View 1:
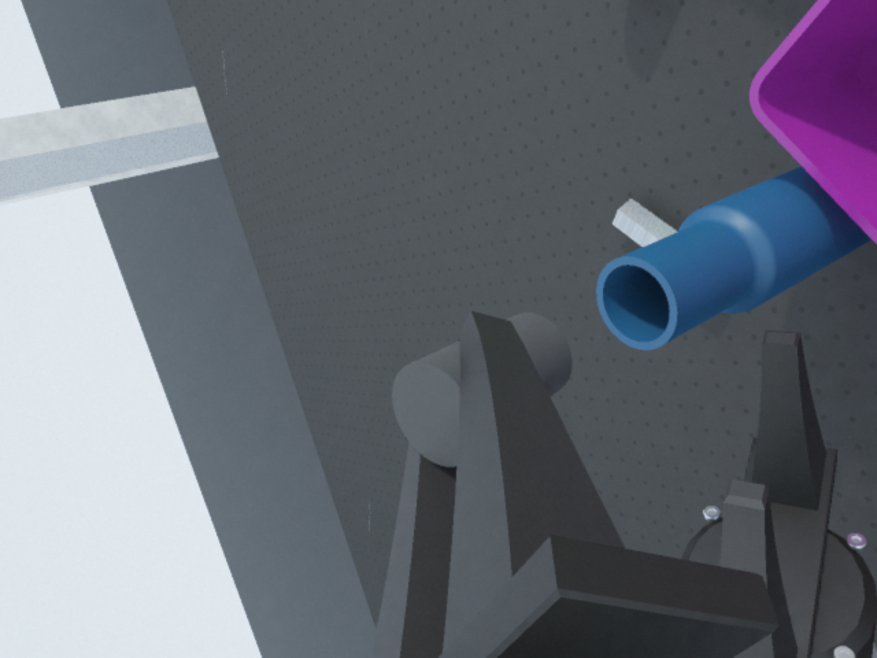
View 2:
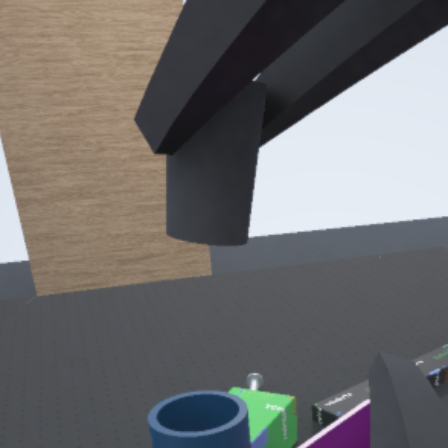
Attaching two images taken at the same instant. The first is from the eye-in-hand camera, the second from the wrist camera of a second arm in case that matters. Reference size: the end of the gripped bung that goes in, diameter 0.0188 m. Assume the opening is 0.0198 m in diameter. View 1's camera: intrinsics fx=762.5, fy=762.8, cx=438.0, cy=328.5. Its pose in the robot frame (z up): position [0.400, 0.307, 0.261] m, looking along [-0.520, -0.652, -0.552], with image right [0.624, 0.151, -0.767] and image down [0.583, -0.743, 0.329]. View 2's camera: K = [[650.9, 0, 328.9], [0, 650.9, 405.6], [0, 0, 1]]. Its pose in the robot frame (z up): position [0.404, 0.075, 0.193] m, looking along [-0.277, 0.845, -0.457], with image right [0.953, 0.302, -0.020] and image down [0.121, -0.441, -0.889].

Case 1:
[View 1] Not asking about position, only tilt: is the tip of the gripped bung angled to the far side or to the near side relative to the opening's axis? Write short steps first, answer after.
Tip at (535, 353)
30 mm back along its center line: (439, 411)
If it were straight, that would be at (421, 410)
The difference has a component of 13.8 px to the near side
At about 2.79 px/mm, that's 13.8 / 2.79 = 4.9 mm
Its tail end leans asin(4.9 / 30) = 9° that way, so its tip points to the far side
Answer: far side

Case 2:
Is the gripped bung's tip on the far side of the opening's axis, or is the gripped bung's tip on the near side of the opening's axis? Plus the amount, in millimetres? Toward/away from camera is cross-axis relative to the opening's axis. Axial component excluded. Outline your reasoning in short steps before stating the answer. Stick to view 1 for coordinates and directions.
View 1: tip at (535, 353), opening at (634, 304)
View 2: tip at (207, 237), opening at (198, 412)
Let g be the gap along the axis, d the offset away from view 1's camera, and s the offset downward in view 1
s ≈ 0.0 mm
In view 1 it looks 22.2 mm out along the axis: 0.68 g + 0.74 d = 22.2
In view 2 it looks 37.9 mm out along the axis: 0.89 g - 0.2 d - 0.41 s = 37.9
Solving: g = 40.9 mm, d = -7.6 mm
Answer: 7.6 mm to the near side
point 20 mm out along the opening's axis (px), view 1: (580, 331)
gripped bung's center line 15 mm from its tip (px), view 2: (211, 165)
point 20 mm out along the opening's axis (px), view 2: (188, 334)
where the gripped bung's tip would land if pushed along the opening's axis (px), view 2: (224, 402)
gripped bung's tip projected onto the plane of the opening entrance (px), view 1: (656, 293)

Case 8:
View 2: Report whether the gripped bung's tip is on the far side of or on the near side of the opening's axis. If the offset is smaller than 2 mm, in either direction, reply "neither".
far side
